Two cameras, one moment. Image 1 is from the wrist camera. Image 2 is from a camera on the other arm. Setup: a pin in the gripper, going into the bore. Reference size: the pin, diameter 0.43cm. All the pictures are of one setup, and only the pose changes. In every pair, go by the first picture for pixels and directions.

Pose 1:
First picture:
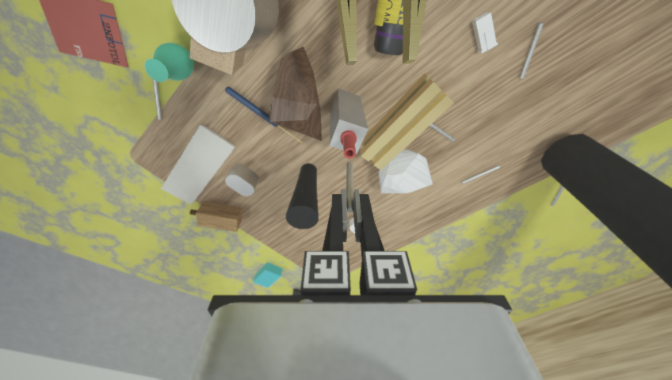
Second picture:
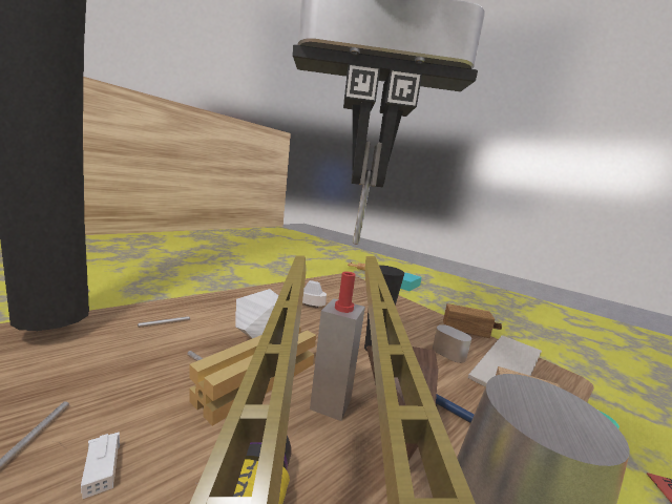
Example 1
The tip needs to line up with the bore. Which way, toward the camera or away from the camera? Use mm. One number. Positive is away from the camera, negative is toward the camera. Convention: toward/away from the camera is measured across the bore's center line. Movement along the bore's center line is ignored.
5

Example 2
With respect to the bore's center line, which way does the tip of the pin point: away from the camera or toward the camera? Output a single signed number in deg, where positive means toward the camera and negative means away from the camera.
-2

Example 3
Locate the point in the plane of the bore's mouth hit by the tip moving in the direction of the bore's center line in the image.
(348, 147)

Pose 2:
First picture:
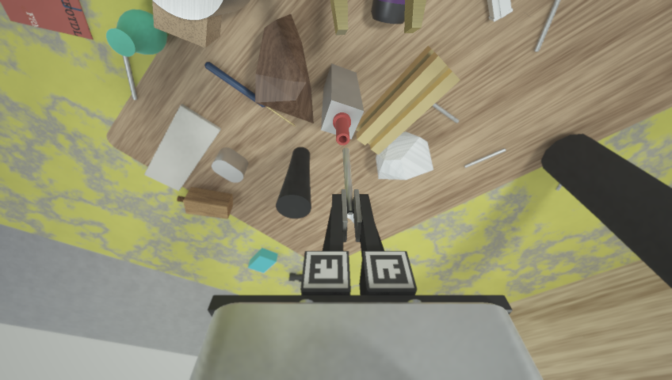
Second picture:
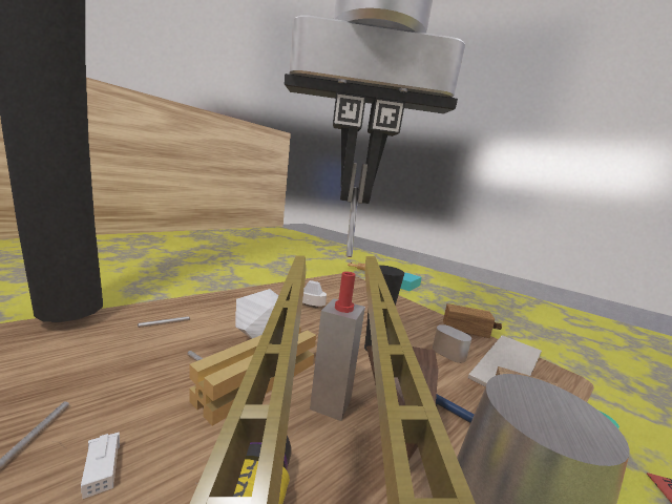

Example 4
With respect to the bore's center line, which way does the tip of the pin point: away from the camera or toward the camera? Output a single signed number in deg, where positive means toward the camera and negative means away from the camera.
12

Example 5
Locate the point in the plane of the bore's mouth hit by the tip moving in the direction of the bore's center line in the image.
(345, 139)

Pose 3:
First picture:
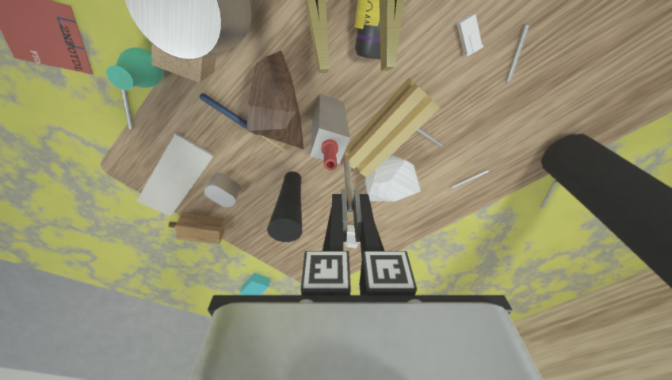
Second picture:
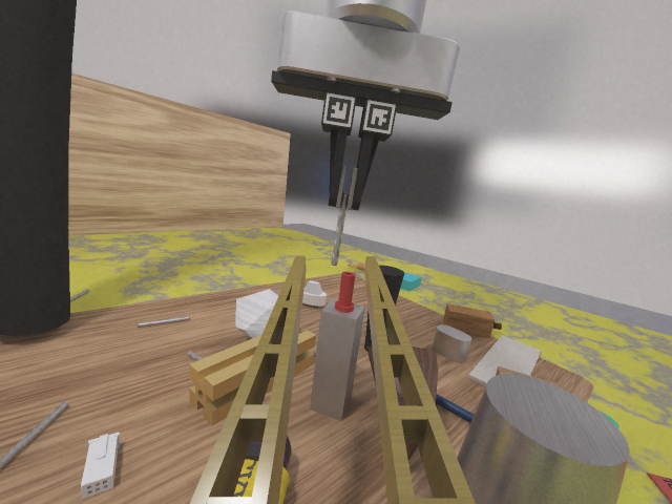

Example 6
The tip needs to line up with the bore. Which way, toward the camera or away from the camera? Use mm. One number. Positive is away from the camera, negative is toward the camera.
5

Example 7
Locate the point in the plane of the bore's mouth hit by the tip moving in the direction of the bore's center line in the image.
(346, 157)
